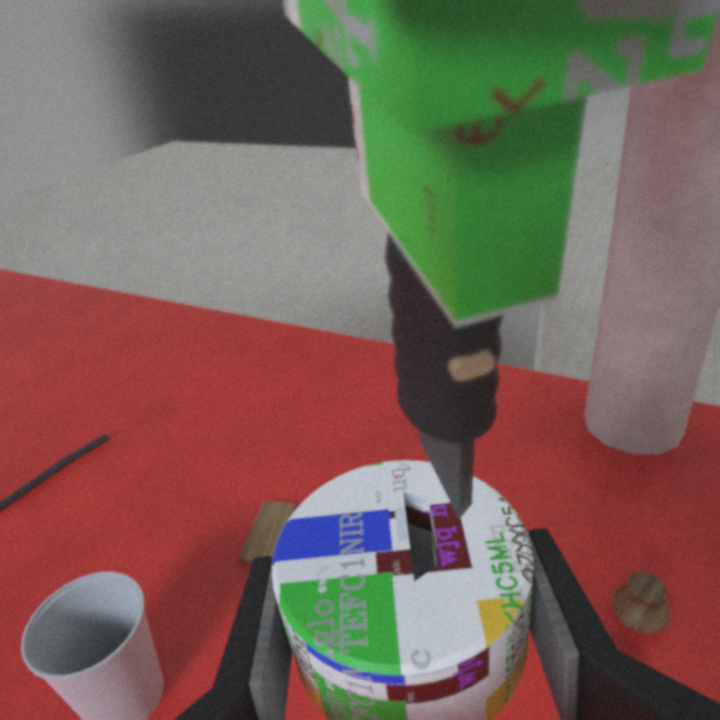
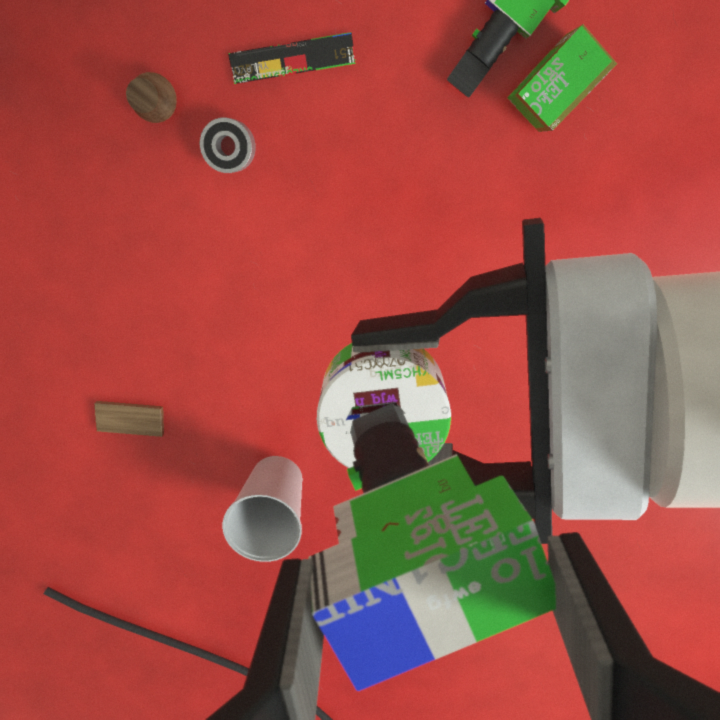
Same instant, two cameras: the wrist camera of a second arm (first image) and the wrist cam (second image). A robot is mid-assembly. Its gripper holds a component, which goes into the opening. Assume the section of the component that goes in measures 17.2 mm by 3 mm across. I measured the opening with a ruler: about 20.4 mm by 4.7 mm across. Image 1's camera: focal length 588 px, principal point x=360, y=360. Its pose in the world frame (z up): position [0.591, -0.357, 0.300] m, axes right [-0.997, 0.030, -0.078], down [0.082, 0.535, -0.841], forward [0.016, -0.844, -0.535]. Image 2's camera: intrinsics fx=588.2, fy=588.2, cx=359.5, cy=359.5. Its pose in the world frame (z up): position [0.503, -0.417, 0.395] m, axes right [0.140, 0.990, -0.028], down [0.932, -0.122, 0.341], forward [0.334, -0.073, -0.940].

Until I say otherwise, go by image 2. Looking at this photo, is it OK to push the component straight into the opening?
Not yet. Tilt the component's back end 9 degrees to the left, pivoting on its tip. Roll it 14 degrees clockwise, as seen from its back end. Move the component 5 mm away from the viewer. Then slide it straight in.
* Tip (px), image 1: x=446, y=476
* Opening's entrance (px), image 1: x=421, y=531
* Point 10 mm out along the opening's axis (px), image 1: x=417, y=490
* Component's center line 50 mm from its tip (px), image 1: x=443, y=193
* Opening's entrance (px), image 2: x=374, y=410
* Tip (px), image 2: x=373, y=415
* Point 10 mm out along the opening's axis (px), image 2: x=374, y=425
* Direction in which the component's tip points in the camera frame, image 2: [-0.13, -0.35, 0.93]
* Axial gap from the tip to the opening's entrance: 13 mm
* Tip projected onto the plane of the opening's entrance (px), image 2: x=374, y=397
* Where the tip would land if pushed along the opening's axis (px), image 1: x=449, y=530

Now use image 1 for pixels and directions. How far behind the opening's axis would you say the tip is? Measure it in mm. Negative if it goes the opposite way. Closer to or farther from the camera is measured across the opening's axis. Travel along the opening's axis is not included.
0
